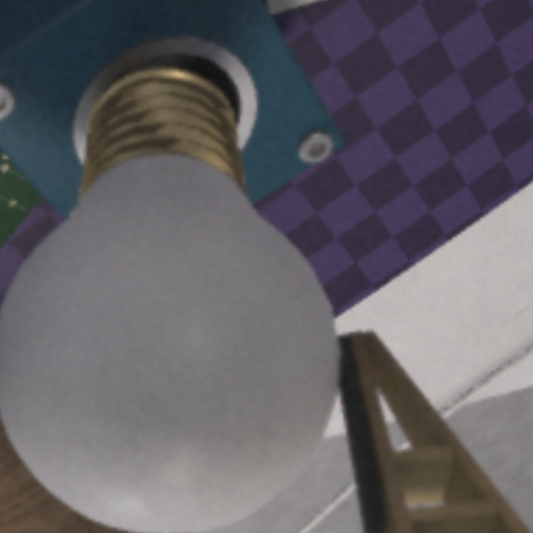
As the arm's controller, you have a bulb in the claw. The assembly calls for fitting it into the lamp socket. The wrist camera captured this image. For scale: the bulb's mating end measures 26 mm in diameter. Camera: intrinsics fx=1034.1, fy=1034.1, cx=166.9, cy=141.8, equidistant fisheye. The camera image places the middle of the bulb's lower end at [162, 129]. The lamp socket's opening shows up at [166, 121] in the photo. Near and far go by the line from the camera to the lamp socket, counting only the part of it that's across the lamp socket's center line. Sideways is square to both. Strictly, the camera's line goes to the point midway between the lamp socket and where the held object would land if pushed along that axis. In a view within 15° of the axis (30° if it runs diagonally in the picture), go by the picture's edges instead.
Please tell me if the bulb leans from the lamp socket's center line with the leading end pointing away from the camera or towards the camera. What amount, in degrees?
6° away

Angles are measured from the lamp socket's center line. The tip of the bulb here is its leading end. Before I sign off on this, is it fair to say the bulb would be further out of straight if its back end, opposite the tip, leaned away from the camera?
No

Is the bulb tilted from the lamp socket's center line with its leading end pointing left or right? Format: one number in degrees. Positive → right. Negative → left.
13

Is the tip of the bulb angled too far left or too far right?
Too far right

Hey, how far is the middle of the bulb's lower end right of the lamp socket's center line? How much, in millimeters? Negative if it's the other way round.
-1

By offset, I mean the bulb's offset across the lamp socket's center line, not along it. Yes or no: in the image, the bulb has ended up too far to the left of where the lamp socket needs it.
Yes

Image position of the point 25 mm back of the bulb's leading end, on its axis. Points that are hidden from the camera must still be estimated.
[163, 221]

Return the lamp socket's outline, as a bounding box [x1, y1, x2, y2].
[90, 53, 241, 184]

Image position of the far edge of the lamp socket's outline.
[191, 175]

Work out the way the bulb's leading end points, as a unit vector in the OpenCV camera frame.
[-0.01, -0.56, 0.83]

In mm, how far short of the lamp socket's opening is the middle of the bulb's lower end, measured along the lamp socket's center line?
3 mm

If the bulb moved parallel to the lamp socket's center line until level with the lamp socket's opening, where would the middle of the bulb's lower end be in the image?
[157, 120]

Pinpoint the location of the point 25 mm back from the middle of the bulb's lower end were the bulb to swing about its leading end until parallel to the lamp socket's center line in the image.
[204, 221]

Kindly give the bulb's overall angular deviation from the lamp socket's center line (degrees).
14
